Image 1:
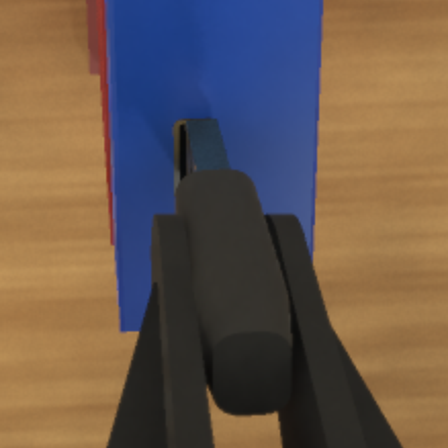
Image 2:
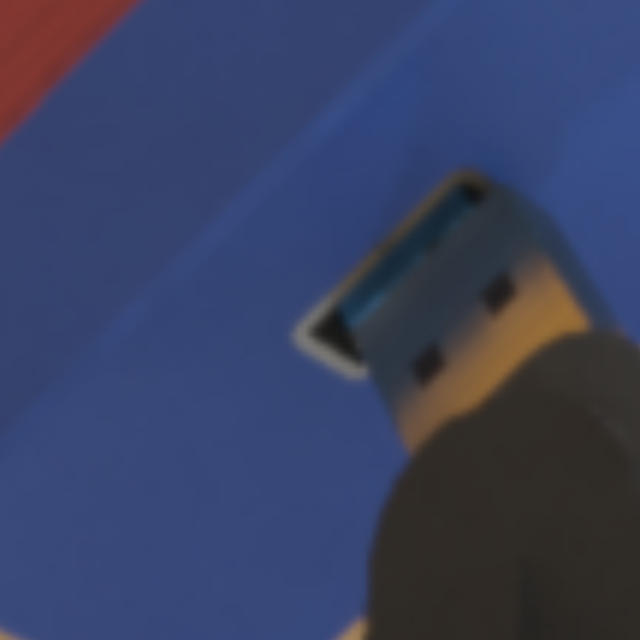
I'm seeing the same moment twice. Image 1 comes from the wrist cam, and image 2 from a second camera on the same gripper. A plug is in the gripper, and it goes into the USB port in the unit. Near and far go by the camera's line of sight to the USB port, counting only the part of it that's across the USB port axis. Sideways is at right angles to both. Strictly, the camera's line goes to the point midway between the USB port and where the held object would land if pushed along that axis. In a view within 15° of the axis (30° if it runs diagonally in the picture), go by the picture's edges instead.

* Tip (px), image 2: [450, 272]
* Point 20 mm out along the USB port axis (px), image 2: [564, 564]
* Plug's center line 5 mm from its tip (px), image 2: [486, 337]
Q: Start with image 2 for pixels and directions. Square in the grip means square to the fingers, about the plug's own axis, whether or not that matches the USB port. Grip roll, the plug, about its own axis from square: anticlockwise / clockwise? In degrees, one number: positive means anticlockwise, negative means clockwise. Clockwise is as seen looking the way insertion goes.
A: 3
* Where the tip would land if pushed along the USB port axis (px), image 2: [441, 256]
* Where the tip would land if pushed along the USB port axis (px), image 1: [200, 149]
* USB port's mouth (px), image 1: [196, 160]
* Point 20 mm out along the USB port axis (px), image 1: [218, 262]
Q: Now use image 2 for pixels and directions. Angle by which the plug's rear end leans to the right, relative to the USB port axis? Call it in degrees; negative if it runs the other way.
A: 0
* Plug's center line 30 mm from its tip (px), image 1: [240, 323]
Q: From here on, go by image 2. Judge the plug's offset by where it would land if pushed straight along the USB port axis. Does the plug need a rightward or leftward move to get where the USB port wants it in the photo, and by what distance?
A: Leftward, 1.9 mm
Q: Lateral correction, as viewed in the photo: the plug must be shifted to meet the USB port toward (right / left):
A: Left
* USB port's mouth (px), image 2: [411, 273]
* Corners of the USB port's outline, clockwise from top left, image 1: [178, 124], [213, 122], [213, 196], [179, 197]
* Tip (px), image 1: [201, 155]
